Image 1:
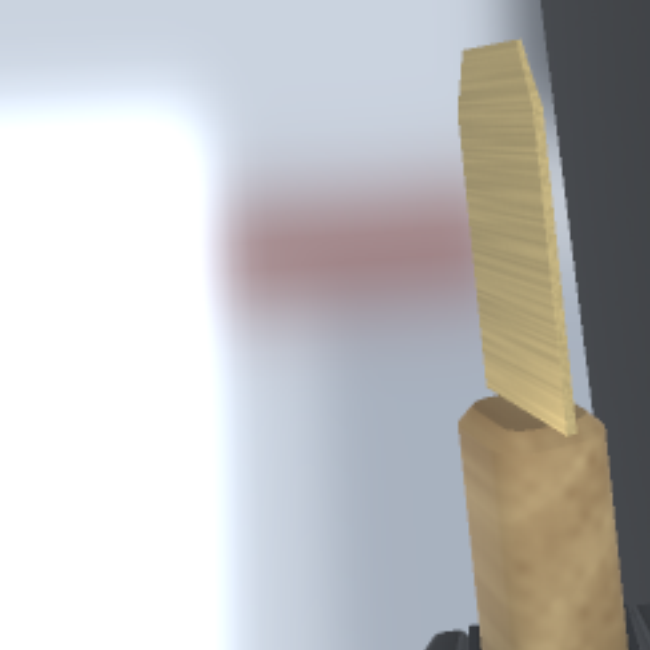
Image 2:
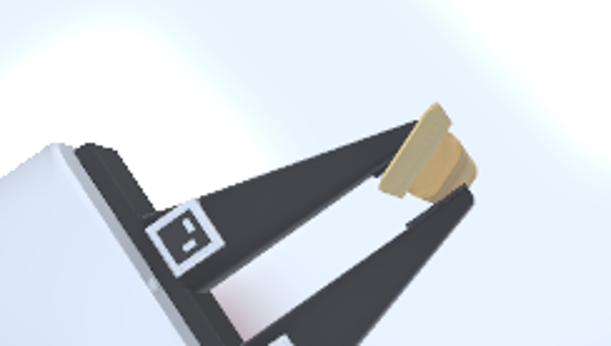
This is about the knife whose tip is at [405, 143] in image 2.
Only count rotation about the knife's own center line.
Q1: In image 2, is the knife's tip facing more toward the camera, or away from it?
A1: Toward
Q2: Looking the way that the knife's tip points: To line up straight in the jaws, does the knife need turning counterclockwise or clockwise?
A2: Counterclockwise
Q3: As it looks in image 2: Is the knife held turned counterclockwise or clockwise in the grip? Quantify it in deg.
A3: 21° counterclockwise
